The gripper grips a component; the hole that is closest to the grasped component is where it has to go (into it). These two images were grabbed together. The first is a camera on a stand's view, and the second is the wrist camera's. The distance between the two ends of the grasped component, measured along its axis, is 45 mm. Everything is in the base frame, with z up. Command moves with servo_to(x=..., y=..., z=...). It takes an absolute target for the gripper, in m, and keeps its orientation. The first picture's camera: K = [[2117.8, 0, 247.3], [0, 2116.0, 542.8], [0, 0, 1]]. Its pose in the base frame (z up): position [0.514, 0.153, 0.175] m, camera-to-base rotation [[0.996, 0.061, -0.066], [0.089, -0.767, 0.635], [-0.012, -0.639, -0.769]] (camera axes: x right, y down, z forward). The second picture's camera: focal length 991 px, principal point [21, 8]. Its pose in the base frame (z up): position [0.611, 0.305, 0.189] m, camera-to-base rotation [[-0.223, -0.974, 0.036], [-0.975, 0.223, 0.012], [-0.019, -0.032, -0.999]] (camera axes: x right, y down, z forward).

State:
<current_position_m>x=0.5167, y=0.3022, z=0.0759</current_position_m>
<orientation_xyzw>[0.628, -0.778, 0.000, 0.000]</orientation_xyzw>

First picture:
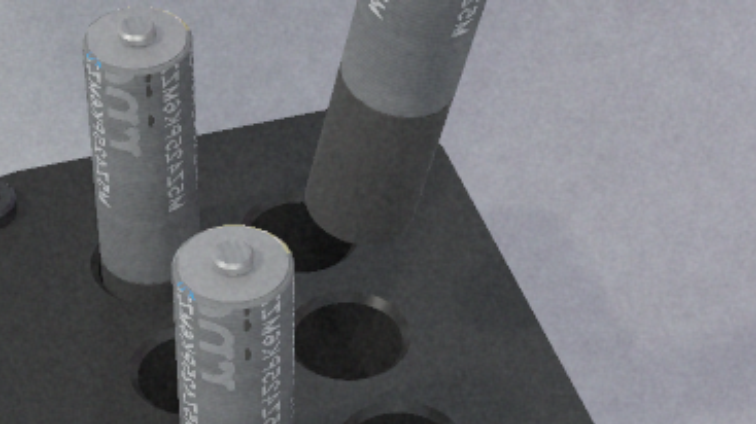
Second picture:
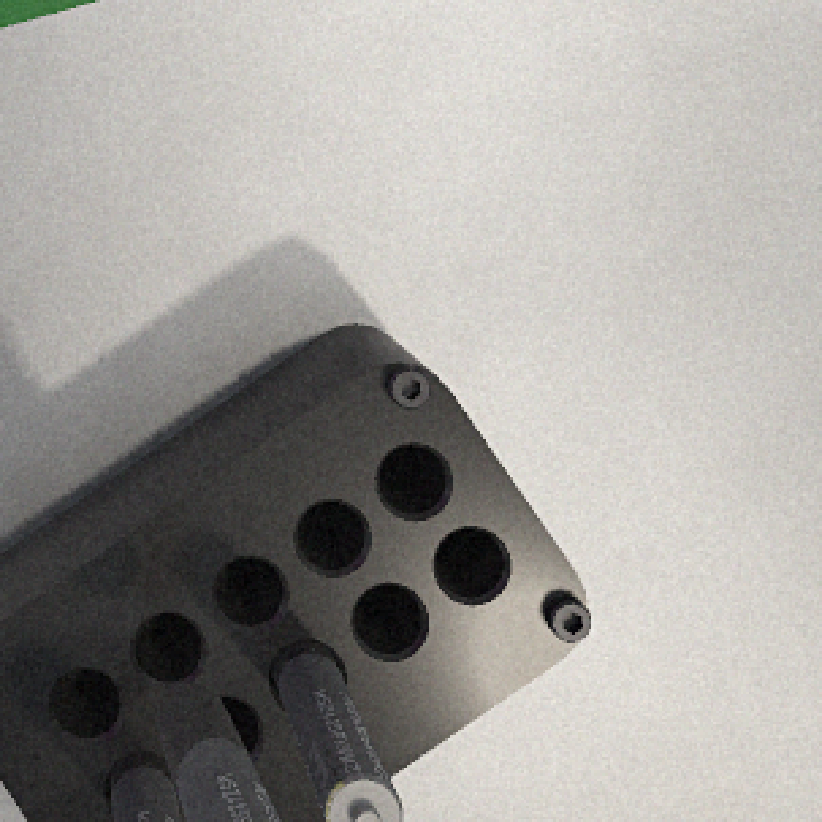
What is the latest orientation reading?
[0.628, -0.778, 0.000, 0.000]
